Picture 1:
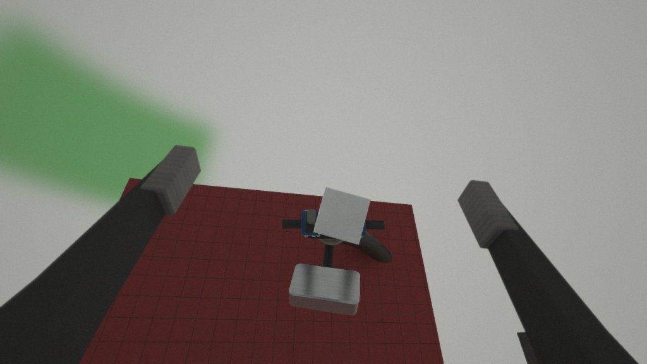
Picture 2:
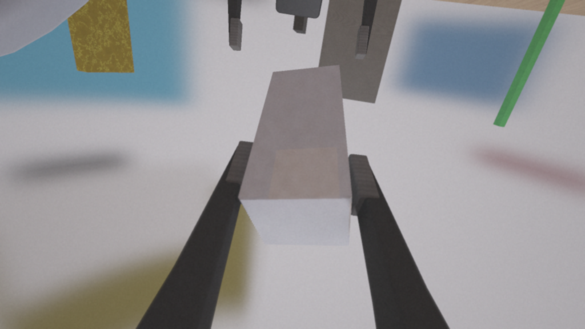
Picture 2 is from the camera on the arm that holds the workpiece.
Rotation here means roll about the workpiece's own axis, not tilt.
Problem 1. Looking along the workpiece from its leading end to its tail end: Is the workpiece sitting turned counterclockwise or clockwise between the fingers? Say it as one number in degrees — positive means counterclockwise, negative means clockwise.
-15
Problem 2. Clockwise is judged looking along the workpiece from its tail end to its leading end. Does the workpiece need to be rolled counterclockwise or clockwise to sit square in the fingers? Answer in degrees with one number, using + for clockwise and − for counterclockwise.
15
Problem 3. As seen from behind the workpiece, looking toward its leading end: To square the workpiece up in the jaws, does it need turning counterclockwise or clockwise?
Clockwise
